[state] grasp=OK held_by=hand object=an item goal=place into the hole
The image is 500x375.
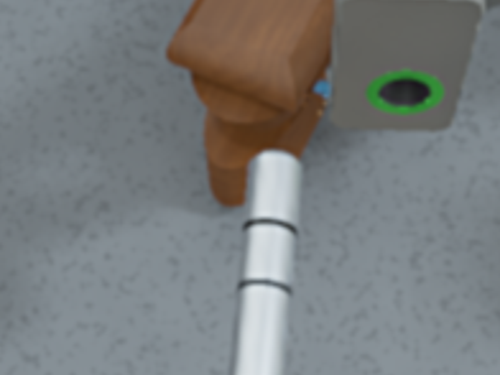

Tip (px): [276, 160]
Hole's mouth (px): [404, 92]
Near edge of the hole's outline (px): [406, 77]
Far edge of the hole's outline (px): [403, 107]
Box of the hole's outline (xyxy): [378, 77, 431, 107]
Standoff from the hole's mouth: 12 mm
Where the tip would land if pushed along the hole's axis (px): [280, 73]
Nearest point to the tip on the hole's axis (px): [403, 178]
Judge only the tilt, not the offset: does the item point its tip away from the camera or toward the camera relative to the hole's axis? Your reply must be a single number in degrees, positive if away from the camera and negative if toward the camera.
1
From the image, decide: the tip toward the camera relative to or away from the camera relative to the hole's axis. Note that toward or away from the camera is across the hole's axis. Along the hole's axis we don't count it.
Toward
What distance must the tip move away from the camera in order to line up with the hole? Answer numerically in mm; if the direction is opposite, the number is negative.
4
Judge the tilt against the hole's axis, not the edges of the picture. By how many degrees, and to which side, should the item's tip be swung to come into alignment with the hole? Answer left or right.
3 degrees, left
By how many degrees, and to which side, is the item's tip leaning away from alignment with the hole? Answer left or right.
3 degrees, right
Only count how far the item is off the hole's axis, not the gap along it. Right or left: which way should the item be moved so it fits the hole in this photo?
right
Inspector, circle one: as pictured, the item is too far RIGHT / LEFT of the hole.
Left
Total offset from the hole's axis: 16 mm
